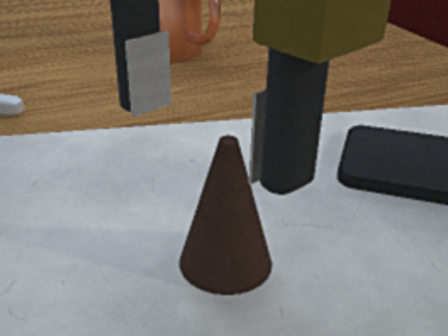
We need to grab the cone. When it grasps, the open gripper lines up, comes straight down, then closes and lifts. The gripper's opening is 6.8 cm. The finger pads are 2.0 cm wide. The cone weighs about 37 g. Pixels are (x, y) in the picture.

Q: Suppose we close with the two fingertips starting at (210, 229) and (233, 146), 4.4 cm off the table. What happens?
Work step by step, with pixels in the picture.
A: Way in: clear.
The fingers overlap it by 2.2 cm from their tips.
Width at the pads: 1.9 cm
Once gripped, the pads press on it about 15° from head-on.
Weight: about 37 g
Center of mass: (226, 229), 0.0 cm horizontally from the middle of where it's gripped
The pads can hold that.
Answer: It's held firmly, and lifts cleanly.
